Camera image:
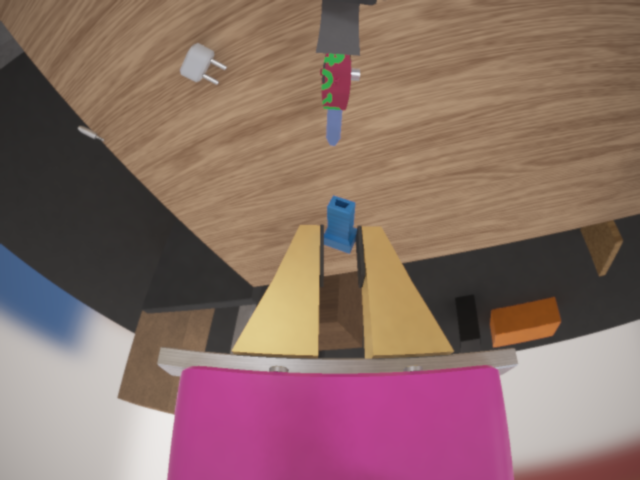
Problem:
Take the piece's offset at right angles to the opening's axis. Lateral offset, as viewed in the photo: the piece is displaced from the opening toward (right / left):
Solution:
Left
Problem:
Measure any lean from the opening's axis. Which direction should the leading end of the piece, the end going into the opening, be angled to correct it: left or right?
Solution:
right
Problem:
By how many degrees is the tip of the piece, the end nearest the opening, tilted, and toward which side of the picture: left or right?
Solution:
3° to the left
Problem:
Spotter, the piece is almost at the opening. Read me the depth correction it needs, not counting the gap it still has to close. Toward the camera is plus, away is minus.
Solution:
+17.3 mm
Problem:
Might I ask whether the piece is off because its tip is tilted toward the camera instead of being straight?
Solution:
Yes
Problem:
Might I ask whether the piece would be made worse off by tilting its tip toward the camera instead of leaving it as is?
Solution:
Yes
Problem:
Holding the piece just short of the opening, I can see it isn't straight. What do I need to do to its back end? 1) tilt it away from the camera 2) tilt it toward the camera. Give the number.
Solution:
2
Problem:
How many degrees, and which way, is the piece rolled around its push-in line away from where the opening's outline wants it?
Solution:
19° counterclockwise.
